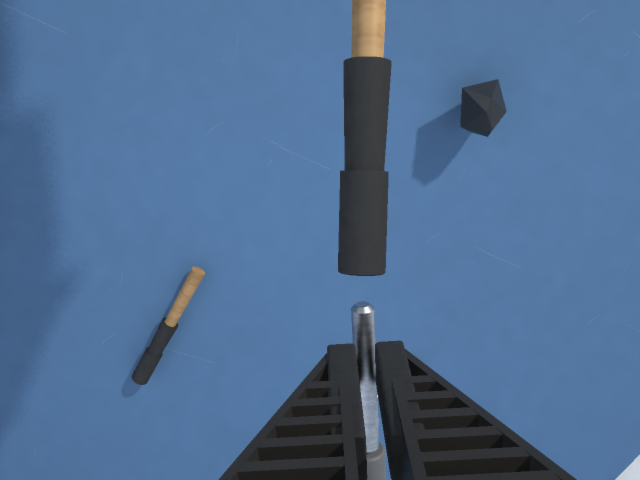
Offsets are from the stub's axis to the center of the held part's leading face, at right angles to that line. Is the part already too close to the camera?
Yes
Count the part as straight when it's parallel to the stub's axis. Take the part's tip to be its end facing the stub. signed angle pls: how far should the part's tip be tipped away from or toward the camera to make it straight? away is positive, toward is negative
+14°
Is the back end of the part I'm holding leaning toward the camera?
No.
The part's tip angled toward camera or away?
toward
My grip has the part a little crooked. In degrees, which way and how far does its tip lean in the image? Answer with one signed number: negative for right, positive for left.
4°
